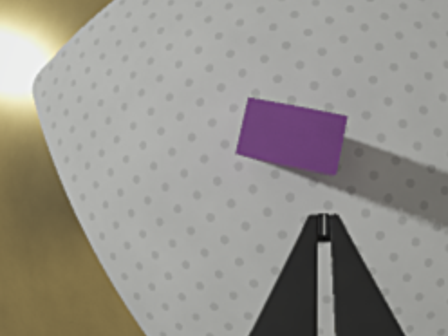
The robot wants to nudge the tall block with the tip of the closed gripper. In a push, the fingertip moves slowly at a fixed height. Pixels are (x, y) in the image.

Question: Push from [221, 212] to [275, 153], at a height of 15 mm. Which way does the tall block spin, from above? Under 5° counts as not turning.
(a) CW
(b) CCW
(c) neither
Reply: a
